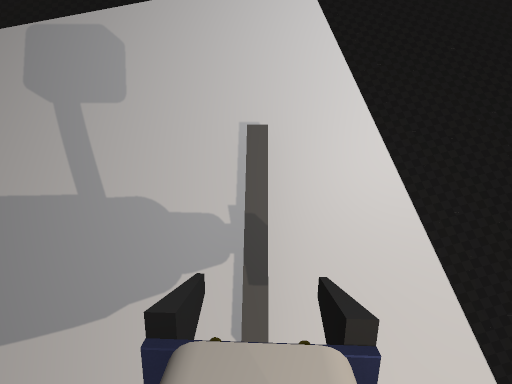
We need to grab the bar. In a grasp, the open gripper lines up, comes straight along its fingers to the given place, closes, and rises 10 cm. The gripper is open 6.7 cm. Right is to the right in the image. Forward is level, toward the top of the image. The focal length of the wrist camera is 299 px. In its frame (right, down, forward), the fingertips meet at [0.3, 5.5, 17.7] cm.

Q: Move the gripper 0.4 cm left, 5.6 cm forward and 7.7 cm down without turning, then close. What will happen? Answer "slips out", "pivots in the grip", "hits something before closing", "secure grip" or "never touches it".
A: secure grip

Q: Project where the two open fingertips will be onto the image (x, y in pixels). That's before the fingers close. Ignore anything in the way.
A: [219, 224] and [294, 226]

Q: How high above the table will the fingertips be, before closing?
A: 1.0 cm

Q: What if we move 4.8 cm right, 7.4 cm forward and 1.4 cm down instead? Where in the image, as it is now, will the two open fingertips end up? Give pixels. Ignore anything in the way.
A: [280, 178] and [373, 180]

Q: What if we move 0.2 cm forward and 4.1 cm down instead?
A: [214, 283] and [307, 286]

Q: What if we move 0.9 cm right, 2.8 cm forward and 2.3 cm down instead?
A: [225, 243] and [322, 246]
